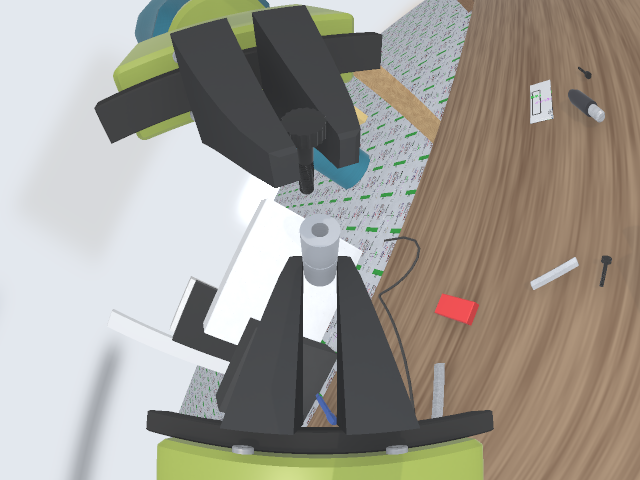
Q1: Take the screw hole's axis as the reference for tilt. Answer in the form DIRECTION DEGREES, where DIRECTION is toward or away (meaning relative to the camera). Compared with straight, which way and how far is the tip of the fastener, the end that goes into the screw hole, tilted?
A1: away 6
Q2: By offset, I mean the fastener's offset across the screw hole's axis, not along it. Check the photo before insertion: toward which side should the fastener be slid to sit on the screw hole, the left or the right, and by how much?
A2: The right, 2.7 mm
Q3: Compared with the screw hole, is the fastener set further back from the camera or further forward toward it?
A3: Further forward
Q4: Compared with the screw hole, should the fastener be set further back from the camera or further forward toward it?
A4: Further back
